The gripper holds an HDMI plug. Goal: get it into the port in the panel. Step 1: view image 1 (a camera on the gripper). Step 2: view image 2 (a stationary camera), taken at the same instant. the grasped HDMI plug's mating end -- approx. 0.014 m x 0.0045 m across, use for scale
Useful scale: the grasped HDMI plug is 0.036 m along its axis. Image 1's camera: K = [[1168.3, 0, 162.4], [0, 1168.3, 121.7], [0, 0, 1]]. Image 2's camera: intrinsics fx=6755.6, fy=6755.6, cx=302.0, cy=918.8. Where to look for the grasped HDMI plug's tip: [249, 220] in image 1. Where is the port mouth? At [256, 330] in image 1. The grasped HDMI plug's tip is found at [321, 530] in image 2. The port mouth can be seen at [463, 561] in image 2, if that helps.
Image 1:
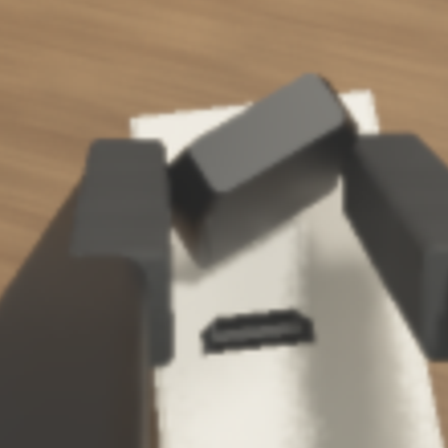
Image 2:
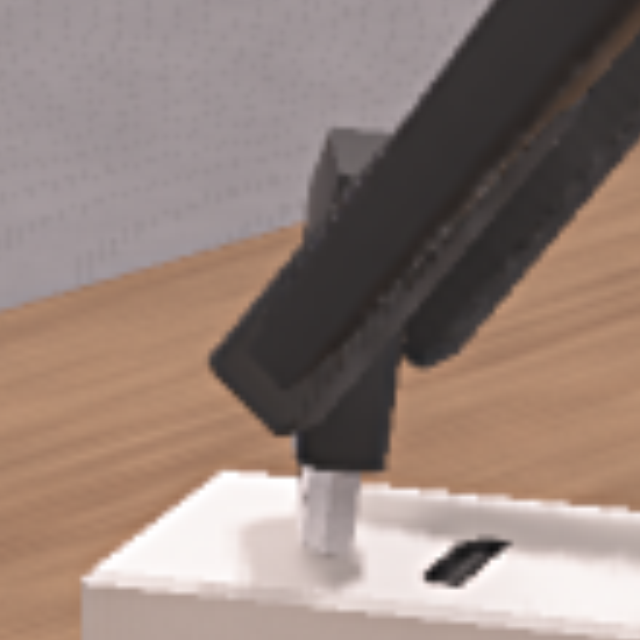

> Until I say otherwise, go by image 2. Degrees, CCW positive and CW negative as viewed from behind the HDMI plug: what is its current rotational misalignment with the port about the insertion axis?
25°
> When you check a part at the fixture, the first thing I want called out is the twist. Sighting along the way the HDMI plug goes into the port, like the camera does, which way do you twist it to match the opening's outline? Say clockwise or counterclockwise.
clockwise
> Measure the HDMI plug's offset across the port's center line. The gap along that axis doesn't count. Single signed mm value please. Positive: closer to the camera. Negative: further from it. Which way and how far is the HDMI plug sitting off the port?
-6
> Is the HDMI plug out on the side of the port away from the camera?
Yes
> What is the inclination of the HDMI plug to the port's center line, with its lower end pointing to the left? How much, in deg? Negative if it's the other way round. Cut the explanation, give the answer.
+8
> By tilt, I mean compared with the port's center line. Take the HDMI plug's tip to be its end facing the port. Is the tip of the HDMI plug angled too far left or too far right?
Too far left
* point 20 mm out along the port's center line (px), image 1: [257, 277]
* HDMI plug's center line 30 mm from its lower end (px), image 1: [263, 150]
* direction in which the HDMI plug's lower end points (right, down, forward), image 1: [0.02, 0.33, 0.94]
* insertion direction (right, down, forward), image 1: [0.07, 0.45, 0.89]
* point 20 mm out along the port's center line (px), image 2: [460, 352]
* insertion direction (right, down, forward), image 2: [0.02, 0.93, 0.36]
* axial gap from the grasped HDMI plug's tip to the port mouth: 1 mm
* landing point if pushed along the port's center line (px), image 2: [321, 544]
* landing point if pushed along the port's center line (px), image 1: [249, 224]
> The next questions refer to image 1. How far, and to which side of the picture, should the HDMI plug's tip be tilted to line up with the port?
3° to the right
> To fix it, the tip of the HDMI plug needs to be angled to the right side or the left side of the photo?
It needs to be angled to the right side.
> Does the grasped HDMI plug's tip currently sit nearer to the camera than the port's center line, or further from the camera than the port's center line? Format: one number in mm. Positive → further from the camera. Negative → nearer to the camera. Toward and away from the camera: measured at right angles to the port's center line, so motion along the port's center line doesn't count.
+14
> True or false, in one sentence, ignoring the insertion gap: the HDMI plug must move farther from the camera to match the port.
False, it must not move farther from the camera.
